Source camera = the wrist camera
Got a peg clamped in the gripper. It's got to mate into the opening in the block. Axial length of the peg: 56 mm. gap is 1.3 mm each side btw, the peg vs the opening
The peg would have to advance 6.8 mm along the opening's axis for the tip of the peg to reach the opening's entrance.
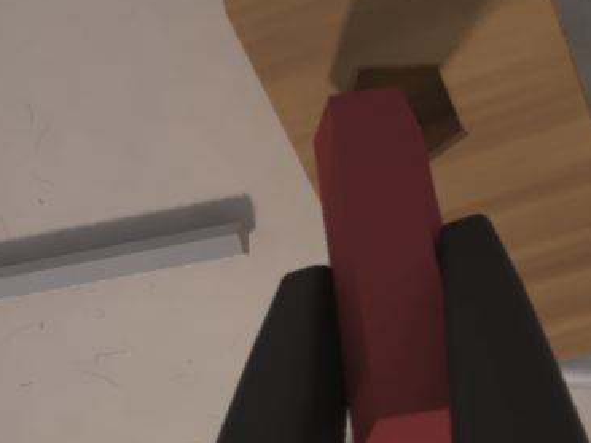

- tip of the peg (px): (366, 122)
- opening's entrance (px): (401, 117)
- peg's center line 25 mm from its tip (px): (388, 245)
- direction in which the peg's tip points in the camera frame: [-0.15, -0.71, 0.69]
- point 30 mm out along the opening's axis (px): (399, 214)
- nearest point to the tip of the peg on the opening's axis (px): (400, 136)
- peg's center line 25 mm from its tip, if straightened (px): (359, 205)
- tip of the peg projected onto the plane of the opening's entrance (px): (367, 103)

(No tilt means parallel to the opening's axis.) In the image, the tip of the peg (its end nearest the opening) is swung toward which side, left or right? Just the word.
left

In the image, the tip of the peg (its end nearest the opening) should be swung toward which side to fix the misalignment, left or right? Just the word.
right

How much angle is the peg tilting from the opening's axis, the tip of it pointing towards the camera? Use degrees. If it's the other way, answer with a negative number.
19

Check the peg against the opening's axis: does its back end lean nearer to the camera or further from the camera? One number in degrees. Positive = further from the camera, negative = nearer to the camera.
19

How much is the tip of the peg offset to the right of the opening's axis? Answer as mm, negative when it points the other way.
-5.8

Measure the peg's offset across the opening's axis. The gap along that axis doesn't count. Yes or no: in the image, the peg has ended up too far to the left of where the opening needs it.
Yes

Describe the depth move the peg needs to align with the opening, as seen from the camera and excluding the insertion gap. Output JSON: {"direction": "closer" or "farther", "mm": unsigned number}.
{"direction": "farther", "mm": 2.3}
